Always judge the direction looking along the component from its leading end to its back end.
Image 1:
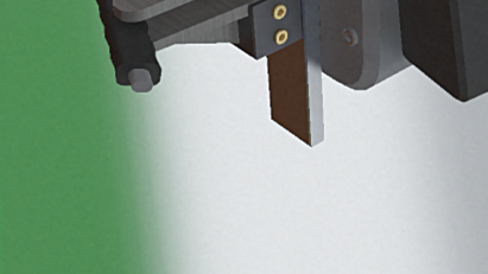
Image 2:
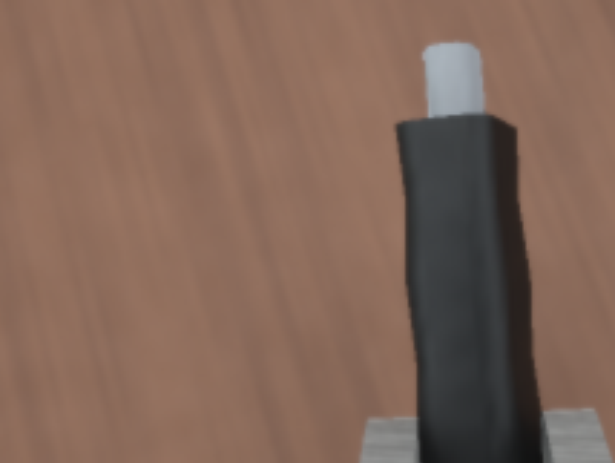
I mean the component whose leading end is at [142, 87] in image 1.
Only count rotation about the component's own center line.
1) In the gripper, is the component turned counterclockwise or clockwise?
clockwise
